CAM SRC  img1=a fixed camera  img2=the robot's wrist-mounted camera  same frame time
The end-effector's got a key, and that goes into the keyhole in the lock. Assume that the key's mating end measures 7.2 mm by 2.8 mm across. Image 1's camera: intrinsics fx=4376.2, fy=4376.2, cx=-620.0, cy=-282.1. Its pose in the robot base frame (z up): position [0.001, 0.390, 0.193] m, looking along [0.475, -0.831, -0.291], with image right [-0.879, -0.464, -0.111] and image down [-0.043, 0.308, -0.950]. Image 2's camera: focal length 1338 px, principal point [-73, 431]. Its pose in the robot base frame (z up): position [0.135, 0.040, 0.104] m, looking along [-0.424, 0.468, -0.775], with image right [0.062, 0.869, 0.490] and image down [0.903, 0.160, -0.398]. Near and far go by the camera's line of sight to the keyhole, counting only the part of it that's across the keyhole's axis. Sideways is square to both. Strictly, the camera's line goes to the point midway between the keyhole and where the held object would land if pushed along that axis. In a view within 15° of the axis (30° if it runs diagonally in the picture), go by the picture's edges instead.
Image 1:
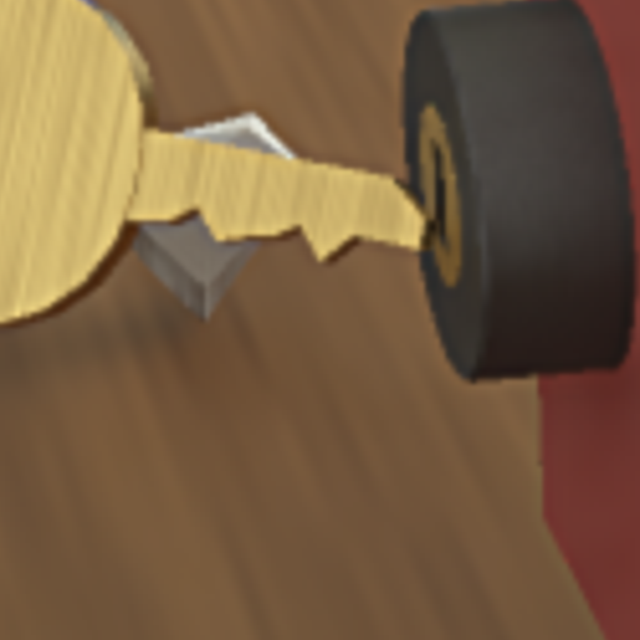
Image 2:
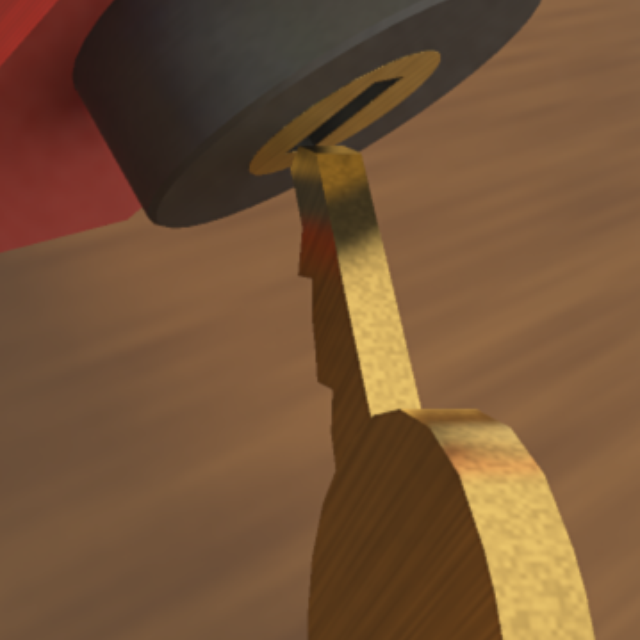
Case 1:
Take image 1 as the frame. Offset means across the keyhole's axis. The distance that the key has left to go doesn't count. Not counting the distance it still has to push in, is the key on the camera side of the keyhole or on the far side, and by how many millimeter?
On the far side, 1.3 mm.

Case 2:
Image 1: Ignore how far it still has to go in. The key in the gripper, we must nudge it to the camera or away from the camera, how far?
To the camera, 1.3 mm.

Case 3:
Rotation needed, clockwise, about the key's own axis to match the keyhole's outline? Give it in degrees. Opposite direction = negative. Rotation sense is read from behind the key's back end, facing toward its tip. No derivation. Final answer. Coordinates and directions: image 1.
+28

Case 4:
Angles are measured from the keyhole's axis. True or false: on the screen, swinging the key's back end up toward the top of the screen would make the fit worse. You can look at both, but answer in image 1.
True

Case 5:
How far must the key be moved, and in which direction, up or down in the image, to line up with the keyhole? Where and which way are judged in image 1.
2.8 mm up

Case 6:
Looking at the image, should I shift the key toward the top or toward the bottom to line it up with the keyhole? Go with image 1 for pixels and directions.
Shift it toward the top of the image.

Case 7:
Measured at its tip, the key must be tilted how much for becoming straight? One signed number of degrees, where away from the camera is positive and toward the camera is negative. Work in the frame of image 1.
+29°

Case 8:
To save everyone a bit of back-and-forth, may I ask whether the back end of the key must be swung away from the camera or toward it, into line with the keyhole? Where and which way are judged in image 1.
Toward
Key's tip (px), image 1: [427, 235]
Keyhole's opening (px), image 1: [440, 195]
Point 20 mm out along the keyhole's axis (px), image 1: [165, 222]
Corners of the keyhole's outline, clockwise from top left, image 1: [433, 137], [443, 155], [448, 254], [437, 235]
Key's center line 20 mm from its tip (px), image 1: [172, 183]
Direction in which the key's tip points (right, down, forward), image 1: [0.83, 0.13, -0.54]
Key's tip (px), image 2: [316, 157]
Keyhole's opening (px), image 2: [342, 115]
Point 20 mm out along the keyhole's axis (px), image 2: [507, 390]
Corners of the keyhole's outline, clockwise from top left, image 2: [283, 153], [374, 81], [404, 75], [314, 146]
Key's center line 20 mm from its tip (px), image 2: [370, 419]
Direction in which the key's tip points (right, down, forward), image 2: [-0.01, -0.86, 0.52]
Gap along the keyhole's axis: 1.1 mm
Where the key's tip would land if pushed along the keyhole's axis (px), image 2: [307, 142]
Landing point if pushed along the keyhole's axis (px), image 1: [442, 234]
